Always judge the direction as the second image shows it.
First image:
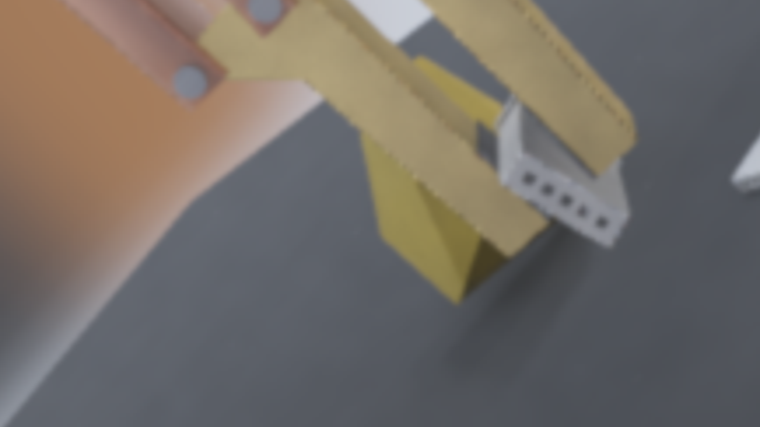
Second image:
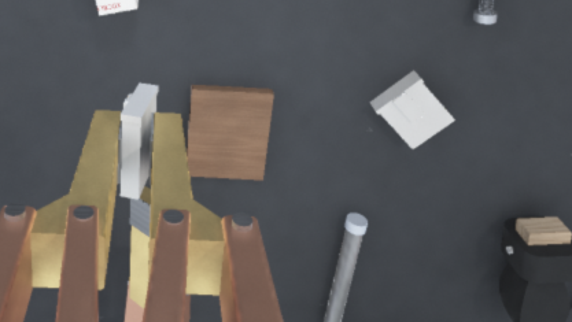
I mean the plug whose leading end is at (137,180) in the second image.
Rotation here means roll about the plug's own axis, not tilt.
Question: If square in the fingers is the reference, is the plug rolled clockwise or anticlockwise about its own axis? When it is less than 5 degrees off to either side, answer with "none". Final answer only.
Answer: clockwise

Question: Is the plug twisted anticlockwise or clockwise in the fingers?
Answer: clockwise
